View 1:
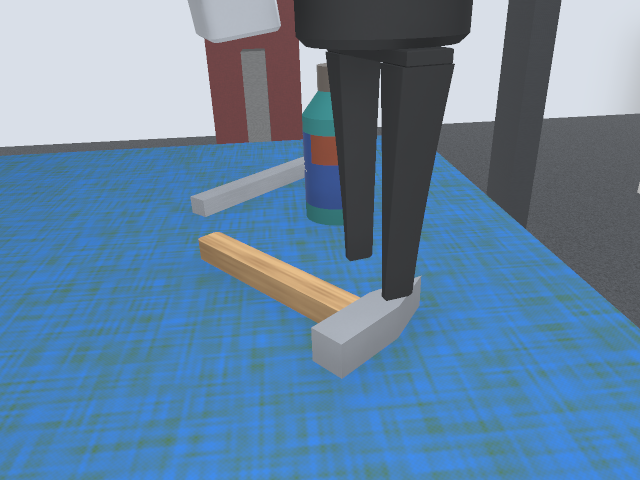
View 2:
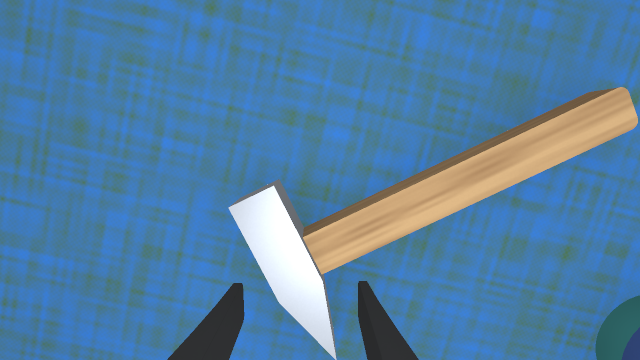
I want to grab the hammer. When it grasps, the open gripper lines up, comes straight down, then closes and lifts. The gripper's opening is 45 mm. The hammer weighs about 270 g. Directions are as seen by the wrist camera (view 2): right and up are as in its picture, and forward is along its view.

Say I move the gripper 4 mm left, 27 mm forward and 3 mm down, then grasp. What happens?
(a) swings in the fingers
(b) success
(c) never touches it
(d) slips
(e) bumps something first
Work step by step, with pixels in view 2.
Open fingertips: (248, 286) and (343, 285)
Their height above the table: 11 mm
Way in: clear.
The fingers overlap it by 11 mm from their tips.
Width at the pads: 25 mm
Once gripped, the pads press on it about 5° from head-on.
Weight: about 270 g
Center of mass: (307, 248), 18 mm horizontally from the middle of where it's gripped
The pads can hold that.
Answer: b
